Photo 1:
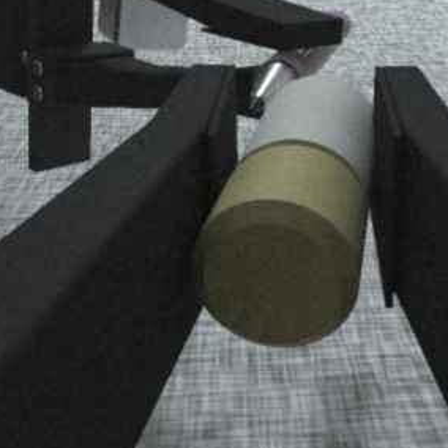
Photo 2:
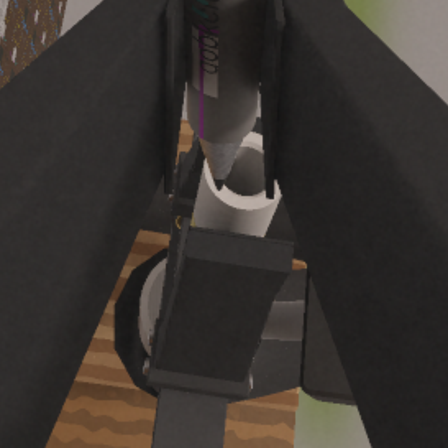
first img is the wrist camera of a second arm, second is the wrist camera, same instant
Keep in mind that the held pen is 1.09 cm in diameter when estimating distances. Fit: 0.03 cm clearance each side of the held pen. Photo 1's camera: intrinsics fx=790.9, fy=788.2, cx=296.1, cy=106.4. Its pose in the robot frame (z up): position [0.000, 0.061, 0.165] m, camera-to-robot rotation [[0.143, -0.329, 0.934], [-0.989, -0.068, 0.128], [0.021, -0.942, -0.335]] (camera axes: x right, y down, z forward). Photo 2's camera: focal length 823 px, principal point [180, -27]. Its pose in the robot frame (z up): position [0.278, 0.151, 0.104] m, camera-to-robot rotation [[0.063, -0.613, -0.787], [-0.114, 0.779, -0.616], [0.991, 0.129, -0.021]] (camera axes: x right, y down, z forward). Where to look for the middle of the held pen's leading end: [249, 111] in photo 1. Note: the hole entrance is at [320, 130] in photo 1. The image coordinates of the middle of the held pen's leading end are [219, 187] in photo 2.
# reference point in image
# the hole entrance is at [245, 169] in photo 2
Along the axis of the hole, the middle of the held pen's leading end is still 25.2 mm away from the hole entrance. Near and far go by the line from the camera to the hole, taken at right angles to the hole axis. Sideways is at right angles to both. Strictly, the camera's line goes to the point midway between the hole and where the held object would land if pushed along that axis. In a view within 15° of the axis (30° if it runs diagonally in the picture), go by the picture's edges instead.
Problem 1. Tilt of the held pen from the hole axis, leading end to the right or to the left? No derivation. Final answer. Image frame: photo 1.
Left
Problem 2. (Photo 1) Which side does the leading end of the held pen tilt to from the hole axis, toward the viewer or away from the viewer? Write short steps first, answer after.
Leading end at [249, 111]
50 mm back along its center line: [297, 62]
If it were straight, that would be at [289, 42]
The difference has a component of 14.2 px away from the viewer
At about 3.8 px/mm, that's 14.2 / 3.8 = 3.7 mm
Its rear end leans asin(3.7 / 50) = 4° that way, so its leading end points toward the viewer
=> Toward
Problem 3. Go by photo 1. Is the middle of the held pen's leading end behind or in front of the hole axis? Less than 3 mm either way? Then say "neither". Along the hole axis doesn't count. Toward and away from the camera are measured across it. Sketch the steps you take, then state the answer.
Photo 1: leading end at [249, 111], hole at [320, 130]
Photo 2: leading end at [219, 187], hole at [245, 169]
Let g be the gap along the axis, d the offset away from photo 1's camera, and s the offset to the right in photo 1
s ≈ -12.4 mm
In photo 1 it looks -0.5 mm out along the axis: 0.38 g - 0.92 d - 0.12 s = -0.5
In photo 2 it looks -3.5 mm across the axis (right is positive): -0.82 d - 0.57 s = -3.5
Solving: g = 26.0 mm, d = 12.9 mm
=> Behind
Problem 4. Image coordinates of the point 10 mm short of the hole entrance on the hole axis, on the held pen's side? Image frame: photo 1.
[327, 108]
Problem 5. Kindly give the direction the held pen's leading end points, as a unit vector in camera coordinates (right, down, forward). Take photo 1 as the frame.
[-0.19, 0.24, -0.95]
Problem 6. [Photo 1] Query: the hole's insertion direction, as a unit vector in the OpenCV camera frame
[-0.14, 0.34, -0.93]
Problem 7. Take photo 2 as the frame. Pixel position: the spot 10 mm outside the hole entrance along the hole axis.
[252, 148]
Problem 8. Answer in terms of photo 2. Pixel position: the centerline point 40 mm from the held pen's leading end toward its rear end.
[223, 57]
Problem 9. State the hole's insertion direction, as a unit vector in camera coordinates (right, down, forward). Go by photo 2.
[-0.07, 0.61, 0.79]
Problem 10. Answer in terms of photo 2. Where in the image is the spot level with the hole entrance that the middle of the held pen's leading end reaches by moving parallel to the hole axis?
[205, 238]
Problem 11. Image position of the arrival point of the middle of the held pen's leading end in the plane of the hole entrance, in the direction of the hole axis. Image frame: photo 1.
[218, 165]
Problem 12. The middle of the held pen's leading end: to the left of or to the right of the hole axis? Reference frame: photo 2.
Left
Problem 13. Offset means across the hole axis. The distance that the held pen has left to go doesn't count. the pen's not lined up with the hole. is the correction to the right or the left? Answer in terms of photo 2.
to the right
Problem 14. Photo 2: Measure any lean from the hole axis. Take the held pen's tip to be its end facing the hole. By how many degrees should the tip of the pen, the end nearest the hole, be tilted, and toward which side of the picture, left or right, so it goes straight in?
6° to the left
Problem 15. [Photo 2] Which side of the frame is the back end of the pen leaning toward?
Left
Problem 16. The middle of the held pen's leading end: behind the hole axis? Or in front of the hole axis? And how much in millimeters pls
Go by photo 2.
In front, 17.4 mm
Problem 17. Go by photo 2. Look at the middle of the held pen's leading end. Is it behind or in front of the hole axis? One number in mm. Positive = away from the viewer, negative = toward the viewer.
-17.4
